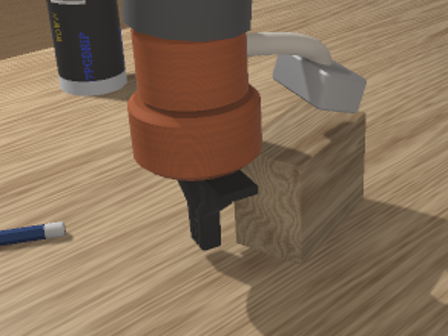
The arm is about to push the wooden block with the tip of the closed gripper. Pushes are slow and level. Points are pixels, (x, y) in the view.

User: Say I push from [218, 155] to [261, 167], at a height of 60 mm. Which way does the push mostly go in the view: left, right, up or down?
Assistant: right

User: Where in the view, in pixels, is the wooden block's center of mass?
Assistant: [302, 176]

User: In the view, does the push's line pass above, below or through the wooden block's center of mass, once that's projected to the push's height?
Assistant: Below it

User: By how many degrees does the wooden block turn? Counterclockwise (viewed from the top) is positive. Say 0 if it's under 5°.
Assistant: 23
